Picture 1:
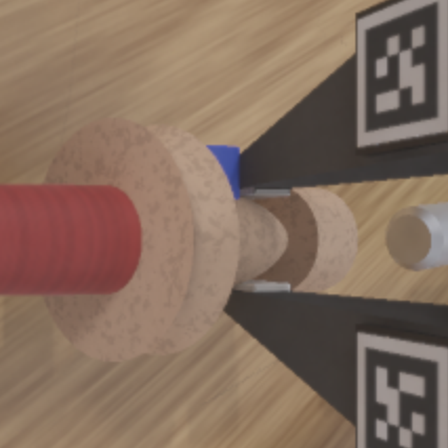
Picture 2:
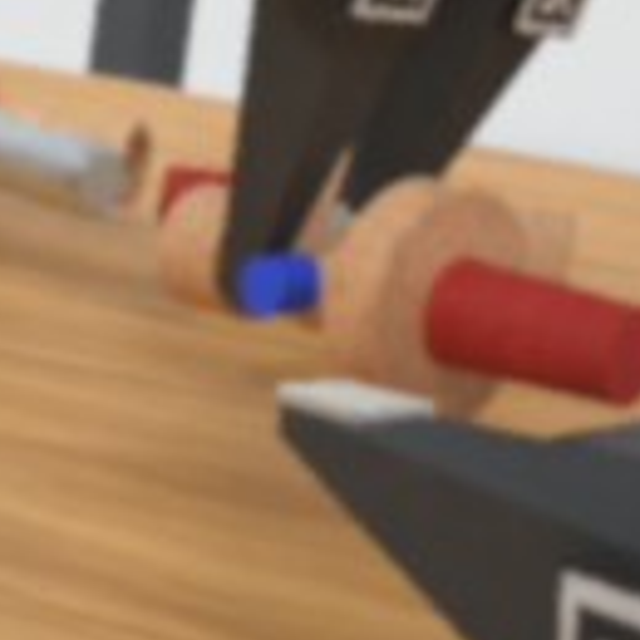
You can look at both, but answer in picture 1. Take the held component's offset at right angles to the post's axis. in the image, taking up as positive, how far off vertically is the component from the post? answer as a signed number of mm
+3.0 mm

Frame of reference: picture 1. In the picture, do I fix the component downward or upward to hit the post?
Fix it downward in the picture.

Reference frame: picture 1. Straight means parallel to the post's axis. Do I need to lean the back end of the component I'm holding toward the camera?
No.

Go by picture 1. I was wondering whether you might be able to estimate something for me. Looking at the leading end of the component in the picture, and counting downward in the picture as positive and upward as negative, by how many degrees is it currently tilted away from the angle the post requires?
+5°

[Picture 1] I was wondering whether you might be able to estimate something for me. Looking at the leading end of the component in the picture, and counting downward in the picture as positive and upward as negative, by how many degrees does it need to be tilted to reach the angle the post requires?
-5°

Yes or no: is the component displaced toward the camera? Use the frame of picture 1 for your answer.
No
